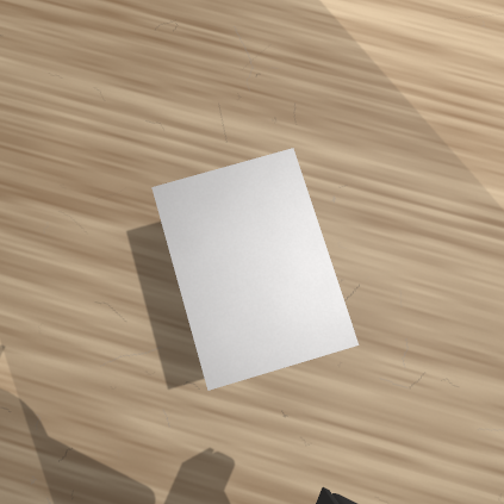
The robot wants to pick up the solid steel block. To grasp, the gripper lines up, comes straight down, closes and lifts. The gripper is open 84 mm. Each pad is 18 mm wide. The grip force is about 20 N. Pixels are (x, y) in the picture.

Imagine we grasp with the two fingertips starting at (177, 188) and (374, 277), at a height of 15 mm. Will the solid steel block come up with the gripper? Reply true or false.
false
